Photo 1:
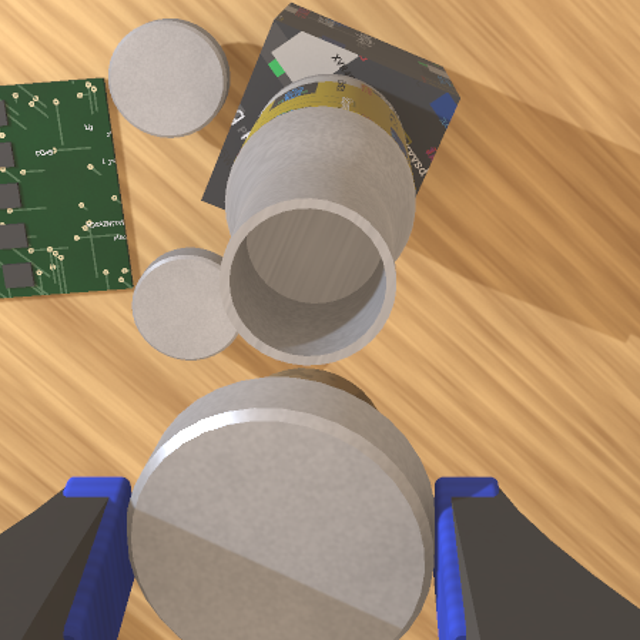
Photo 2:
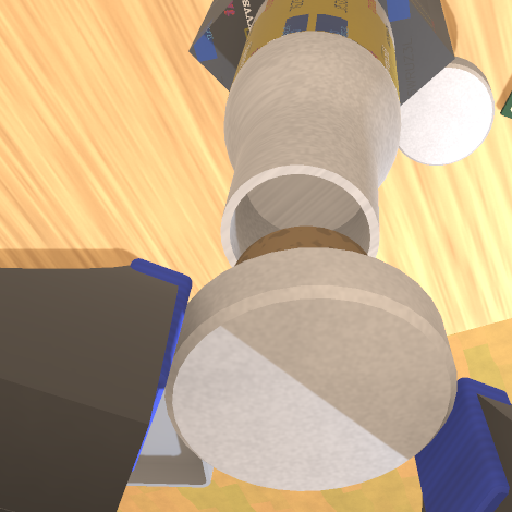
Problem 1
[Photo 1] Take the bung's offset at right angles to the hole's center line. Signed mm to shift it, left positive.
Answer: 3.3 mm
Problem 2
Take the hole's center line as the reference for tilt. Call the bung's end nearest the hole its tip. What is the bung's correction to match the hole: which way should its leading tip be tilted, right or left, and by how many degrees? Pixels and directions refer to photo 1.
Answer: Left, 6 degrees
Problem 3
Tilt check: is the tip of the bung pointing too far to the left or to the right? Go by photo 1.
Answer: right
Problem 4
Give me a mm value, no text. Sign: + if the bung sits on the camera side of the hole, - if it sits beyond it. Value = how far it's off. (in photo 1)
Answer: -10.5
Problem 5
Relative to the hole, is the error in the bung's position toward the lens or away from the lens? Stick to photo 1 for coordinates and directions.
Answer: Away from the lens
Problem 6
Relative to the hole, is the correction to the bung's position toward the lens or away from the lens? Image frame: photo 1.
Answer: Toward the lens
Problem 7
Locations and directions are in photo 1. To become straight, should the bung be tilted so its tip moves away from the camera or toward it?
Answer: It should be tilted so its tip moves away from the camera.
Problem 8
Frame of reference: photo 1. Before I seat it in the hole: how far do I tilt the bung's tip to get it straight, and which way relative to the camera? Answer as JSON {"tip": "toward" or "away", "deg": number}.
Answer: {"tip": "away", "deg": 2}
